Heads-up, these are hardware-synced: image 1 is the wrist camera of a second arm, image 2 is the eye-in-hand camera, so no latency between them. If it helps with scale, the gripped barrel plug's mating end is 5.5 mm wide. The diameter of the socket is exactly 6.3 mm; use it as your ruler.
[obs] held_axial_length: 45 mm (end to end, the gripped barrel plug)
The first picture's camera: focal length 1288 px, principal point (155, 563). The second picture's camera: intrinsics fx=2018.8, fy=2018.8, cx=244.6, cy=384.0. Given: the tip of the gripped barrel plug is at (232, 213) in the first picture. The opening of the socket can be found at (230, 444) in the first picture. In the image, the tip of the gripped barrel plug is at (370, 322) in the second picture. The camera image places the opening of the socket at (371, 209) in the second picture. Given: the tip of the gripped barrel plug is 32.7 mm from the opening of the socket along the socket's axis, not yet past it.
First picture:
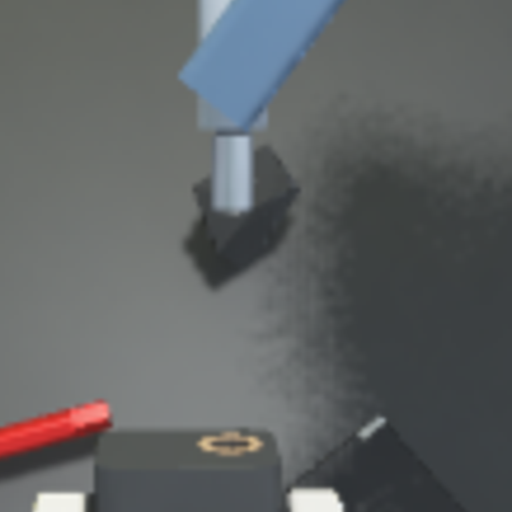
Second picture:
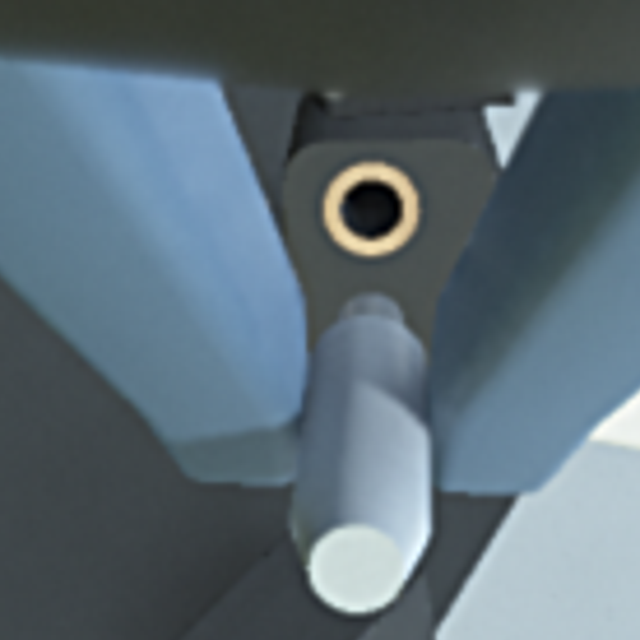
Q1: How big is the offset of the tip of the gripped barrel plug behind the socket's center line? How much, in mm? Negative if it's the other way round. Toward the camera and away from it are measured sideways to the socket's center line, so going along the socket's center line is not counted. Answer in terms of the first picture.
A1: 0

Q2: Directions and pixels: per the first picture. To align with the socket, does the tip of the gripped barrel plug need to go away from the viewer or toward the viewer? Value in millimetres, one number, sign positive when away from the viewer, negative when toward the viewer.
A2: 0
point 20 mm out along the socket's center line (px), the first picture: (231, 306)
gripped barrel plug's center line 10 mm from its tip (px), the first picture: (232, 136)
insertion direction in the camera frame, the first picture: [0.01, 0.93, 0.36]
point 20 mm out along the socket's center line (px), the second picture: (368, 273)
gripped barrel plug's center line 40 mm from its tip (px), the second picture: (359, 533)
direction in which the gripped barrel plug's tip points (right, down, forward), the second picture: [0.08, -0.36, 0.93]
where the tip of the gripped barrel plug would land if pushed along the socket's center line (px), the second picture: (374, 209)
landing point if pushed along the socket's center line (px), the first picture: (230, 444)
